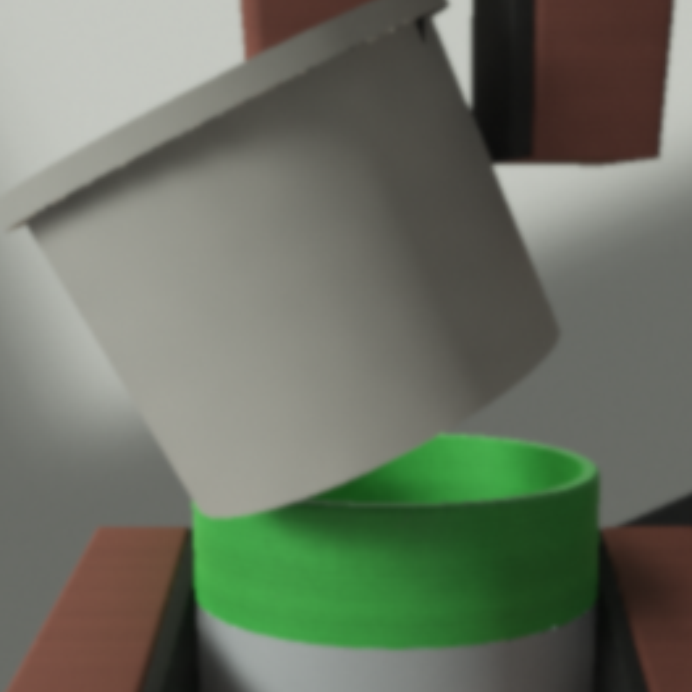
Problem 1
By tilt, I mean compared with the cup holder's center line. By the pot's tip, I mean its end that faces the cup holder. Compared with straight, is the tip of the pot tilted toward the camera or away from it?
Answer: The tip is tilted 5.4° away from the camera.
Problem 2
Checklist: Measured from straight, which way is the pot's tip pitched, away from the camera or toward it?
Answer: The tip is pitched 5.4° away from the camera.
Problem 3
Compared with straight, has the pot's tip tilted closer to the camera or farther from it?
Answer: Farther from the camera.
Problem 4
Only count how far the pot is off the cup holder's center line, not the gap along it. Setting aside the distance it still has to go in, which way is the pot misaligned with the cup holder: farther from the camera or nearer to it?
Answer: Nearer
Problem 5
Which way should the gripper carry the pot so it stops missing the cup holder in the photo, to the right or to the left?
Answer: It should carry it to the right.
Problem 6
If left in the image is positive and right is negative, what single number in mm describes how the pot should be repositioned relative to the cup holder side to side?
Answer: -2 mm
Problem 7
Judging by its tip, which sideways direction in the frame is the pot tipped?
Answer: Right
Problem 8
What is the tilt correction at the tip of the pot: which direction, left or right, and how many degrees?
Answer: Left, 26.0°
